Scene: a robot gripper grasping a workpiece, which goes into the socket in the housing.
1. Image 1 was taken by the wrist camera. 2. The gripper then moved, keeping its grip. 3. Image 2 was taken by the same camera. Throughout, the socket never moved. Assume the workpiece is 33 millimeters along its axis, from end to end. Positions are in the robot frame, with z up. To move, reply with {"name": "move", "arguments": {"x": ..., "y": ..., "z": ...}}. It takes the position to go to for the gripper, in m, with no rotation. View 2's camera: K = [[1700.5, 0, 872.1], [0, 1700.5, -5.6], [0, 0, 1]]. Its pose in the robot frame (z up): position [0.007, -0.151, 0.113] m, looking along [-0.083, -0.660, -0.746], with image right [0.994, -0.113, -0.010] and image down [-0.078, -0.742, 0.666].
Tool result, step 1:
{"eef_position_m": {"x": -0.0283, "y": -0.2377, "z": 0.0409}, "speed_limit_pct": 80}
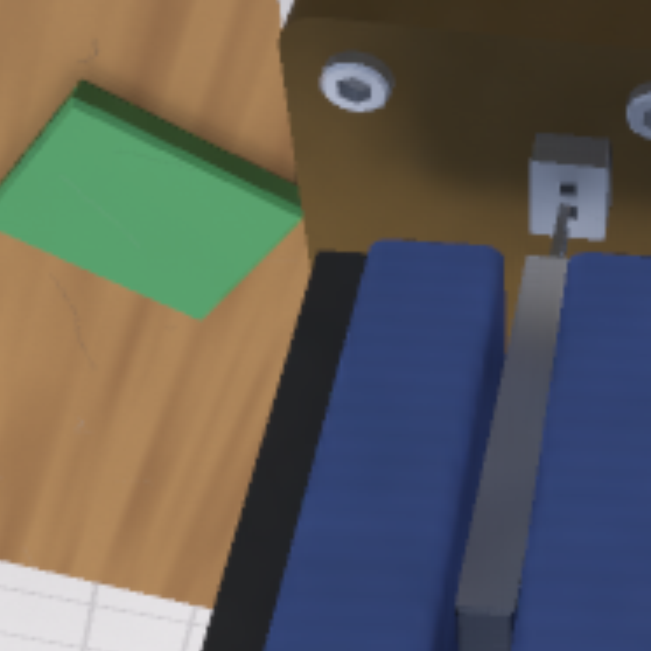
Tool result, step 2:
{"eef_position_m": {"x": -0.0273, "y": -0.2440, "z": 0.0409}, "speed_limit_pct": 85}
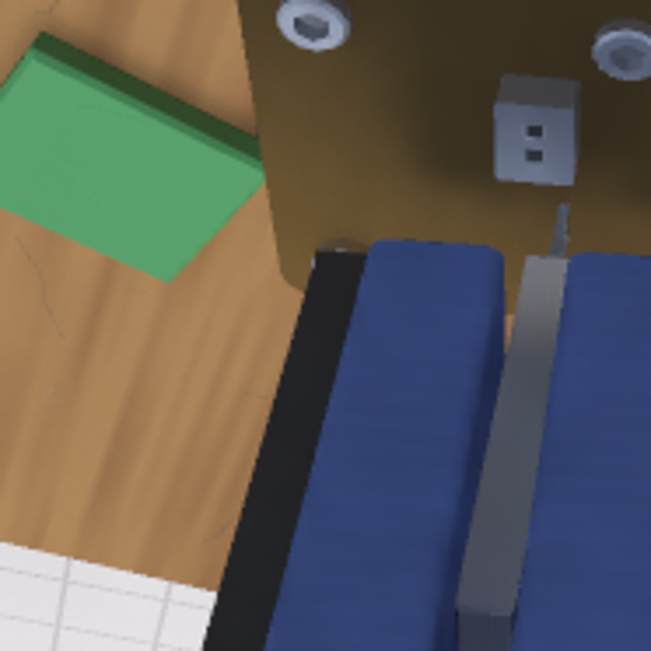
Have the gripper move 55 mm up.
{"name": "move", "arguments": {"x": -0.0273, "y": -0.2440, "z": 0.0959}}
